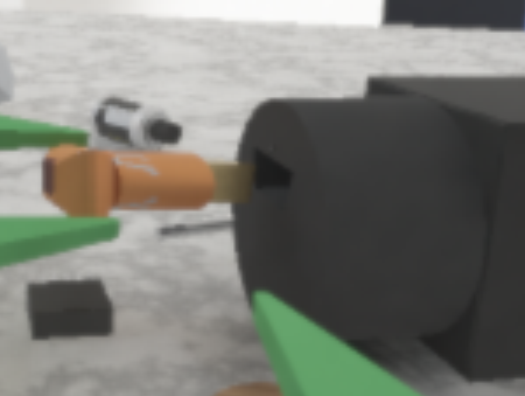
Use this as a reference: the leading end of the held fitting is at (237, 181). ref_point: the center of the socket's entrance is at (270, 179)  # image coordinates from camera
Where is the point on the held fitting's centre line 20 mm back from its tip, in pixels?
(162, 180)
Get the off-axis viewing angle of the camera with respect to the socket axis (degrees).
68
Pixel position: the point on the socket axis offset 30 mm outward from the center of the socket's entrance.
(159, 182)
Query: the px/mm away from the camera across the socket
1.5
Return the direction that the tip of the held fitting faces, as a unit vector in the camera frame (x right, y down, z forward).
[0.98, 0.01, 0.18]
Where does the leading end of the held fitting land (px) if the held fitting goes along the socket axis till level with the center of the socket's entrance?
(273, 179)
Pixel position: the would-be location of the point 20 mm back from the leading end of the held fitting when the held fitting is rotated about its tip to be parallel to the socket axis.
(162, 183)
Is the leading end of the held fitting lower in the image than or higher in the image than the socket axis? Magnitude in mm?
0.2 mm lower
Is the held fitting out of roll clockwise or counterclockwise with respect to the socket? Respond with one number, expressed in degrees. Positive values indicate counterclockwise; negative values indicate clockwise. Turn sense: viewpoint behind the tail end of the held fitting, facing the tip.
13
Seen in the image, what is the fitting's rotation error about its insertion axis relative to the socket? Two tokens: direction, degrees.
anticlockwise 13
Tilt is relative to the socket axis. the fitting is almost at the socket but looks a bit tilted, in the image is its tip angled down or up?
its tip is angled down.
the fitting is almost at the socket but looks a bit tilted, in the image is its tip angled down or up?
its tip is angled down.
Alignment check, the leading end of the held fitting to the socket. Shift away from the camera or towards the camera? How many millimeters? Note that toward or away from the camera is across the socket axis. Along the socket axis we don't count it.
Can't tell exactly from this view: somewhere between 3.0 mm towards and 7.0 mm away. I'd look again from closer, or from another side.
